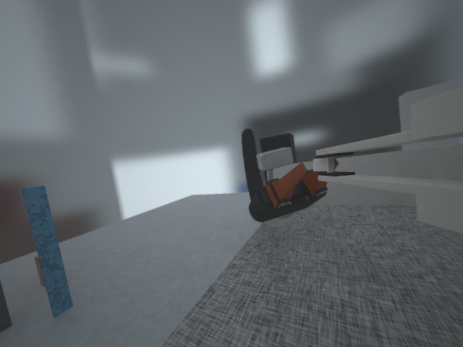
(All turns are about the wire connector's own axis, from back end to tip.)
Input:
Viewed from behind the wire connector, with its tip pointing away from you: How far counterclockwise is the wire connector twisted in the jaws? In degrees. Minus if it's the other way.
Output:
-4
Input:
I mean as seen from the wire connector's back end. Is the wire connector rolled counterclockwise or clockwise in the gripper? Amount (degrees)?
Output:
clockwise, 4°
